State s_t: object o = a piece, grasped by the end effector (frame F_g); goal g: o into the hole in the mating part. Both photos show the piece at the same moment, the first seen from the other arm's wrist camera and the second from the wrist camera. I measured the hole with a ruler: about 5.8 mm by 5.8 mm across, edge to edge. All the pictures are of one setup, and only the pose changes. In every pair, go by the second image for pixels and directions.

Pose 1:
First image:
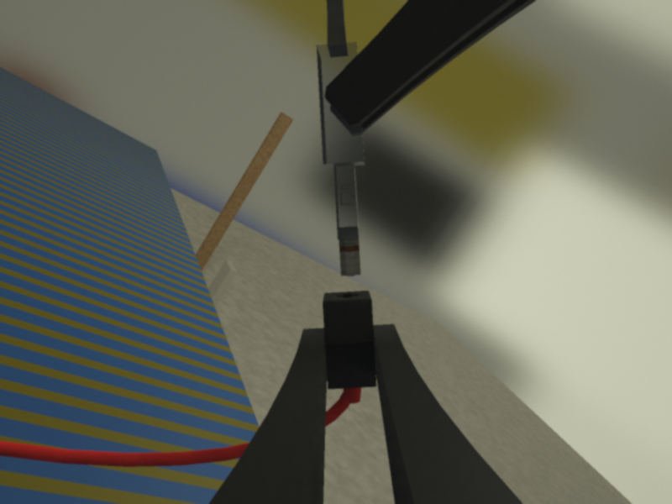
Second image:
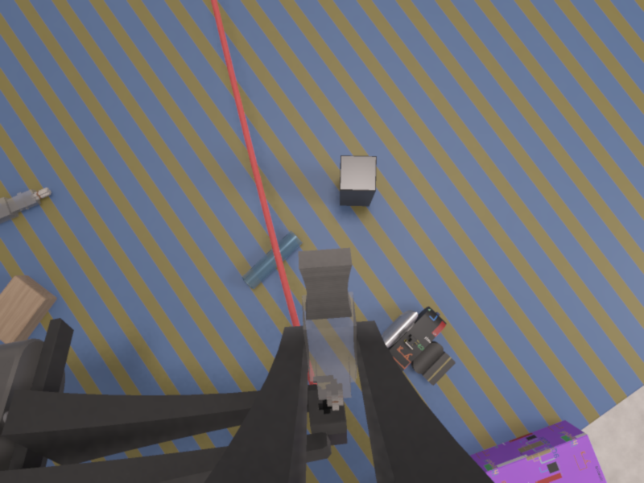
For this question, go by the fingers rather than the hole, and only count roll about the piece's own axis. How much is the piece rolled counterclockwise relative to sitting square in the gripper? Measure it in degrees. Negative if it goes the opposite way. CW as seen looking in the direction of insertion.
0
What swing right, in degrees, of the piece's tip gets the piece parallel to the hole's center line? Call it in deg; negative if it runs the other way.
0
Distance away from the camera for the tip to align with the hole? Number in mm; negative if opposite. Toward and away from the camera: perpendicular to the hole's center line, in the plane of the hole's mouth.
1

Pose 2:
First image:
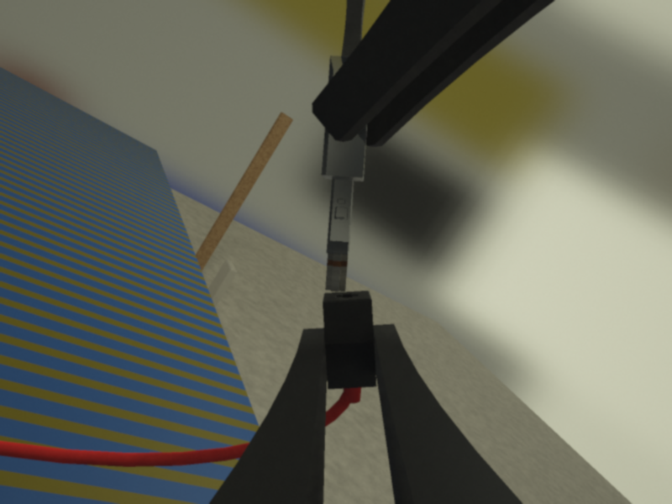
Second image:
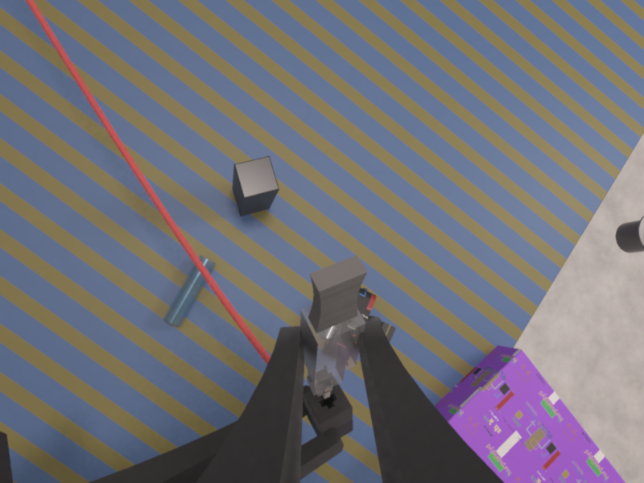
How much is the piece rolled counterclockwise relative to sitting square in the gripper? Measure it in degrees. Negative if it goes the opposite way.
22
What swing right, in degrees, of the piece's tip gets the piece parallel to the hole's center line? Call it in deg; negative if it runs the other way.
4
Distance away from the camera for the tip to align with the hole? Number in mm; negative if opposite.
-3

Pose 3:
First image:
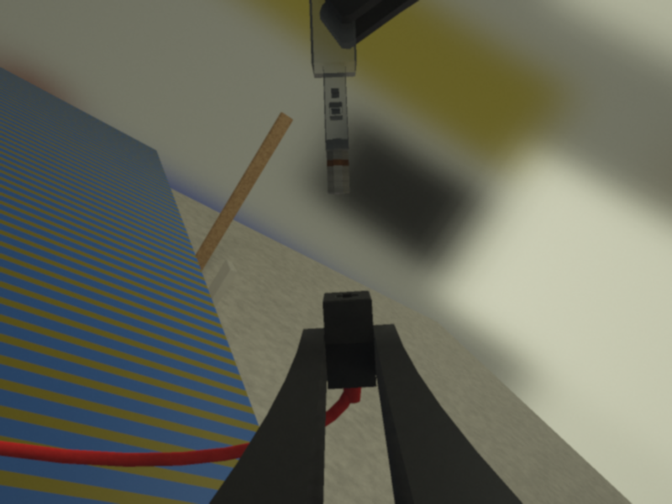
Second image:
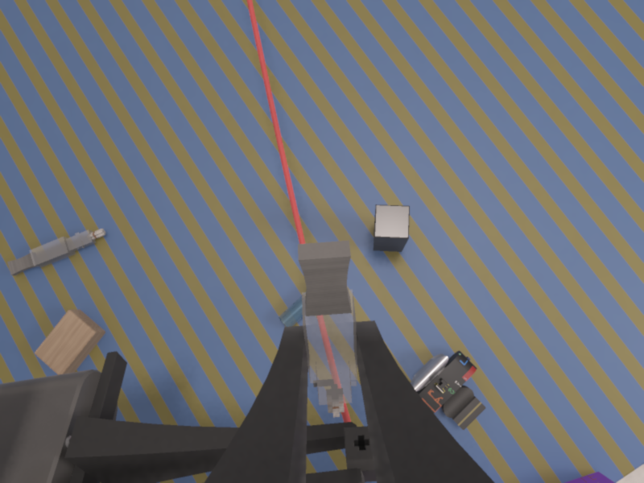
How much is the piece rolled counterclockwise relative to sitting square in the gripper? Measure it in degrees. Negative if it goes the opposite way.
0
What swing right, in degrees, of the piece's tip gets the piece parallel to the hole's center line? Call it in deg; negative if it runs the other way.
1
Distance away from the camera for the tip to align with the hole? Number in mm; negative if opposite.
-1

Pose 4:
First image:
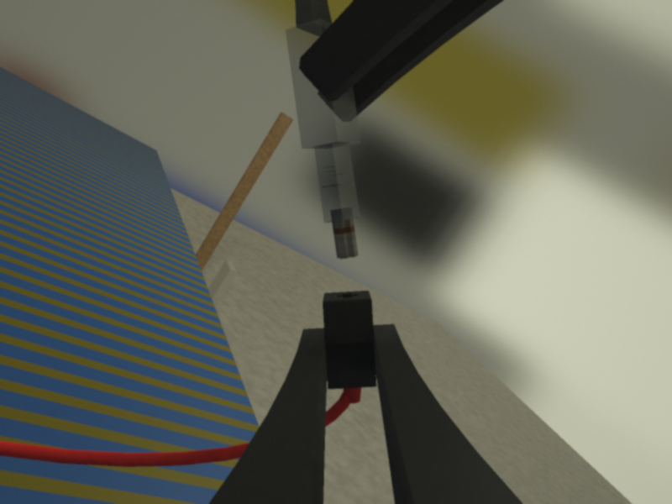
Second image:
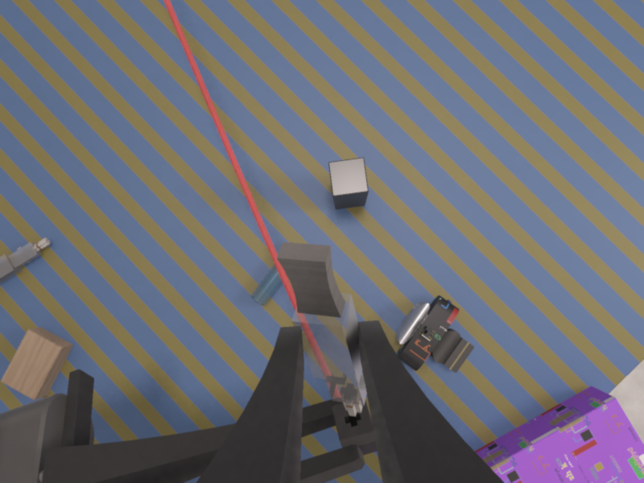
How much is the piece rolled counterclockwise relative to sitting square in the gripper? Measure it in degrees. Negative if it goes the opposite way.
-18
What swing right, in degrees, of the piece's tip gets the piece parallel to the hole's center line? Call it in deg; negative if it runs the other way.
-1
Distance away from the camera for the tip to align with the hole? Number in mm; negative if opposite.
1
